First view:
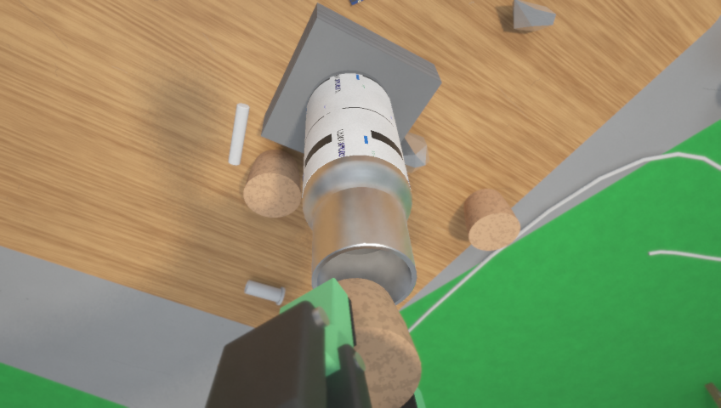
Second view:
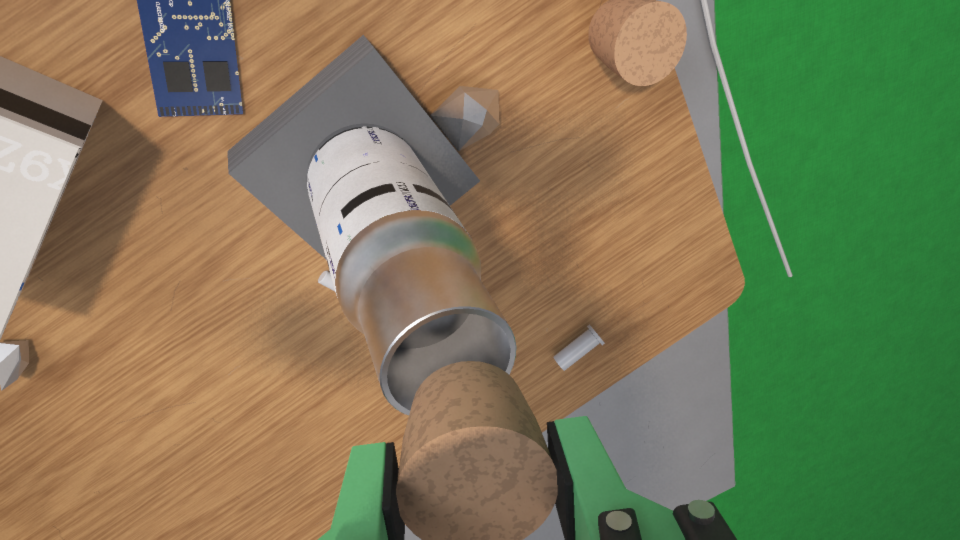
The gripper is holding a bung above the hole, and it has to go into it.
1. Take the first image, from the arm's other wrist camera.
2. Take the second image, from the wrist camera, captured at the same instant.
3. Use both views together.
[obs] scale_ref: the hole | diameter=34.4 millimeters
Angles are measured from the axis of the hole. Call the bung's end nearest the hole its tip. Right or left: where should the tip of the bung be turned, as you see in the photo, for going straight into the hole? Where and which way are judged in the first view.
right
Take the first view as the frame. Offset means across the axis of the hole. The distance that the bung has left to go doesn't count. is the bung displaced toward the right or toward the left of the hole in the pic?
toward the left
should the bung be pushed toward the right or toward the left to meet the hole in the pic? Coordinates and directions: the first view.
toward the right
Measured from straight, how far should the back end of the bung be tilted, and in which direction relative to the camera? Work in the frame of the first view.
16°, away from the camera
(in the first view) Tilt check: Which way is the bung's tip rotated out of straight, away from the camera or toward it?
The tip is rotated 16° away from the camera.
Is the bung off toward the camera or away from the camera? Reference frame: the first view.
away from the camera
